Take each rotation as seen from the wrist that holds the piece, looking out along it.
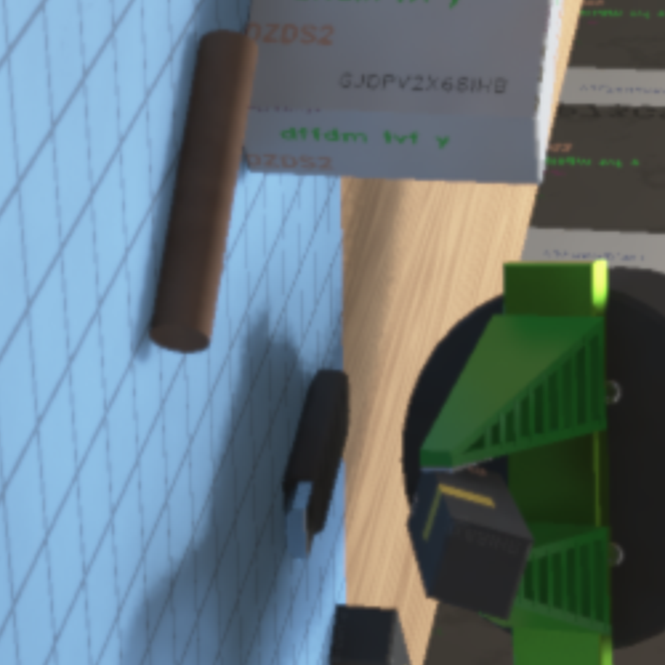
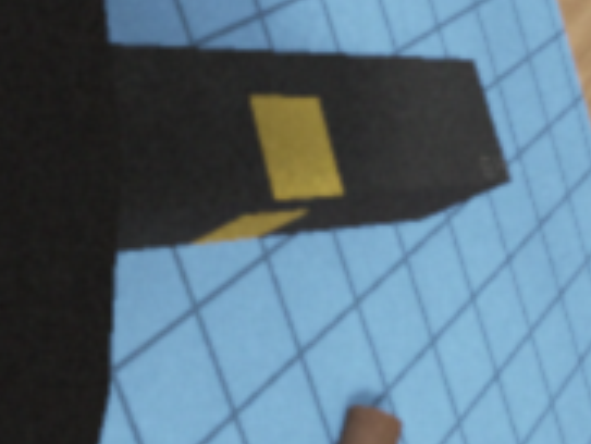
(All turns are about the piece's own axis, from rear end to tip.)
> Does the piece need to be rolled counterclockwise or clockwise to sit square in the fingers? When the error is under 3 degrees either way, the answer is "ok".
clockwise
